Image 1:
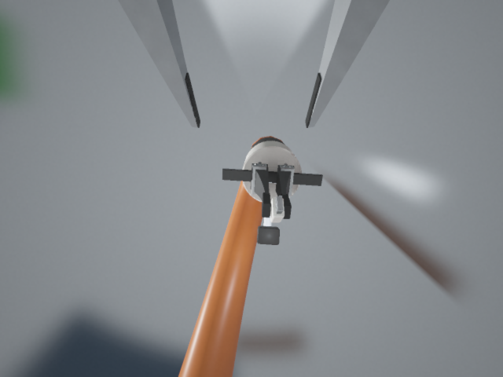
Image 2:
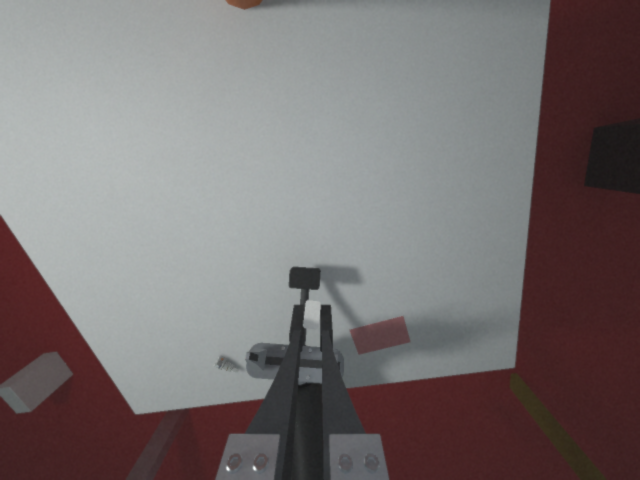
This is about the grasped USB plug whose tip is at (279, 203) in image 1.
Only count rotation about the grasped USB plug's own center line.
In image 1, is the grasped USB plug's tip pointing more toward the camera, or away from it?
toward
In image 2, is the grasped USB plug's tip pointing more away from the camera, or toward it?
away
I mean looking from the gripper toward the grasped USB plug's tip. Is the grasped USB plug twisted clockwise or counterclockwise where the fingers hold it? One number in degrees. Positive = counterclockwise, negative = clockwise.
-6
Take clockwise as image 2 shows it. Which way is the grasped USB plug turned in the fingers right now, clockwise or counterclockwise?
clockwise
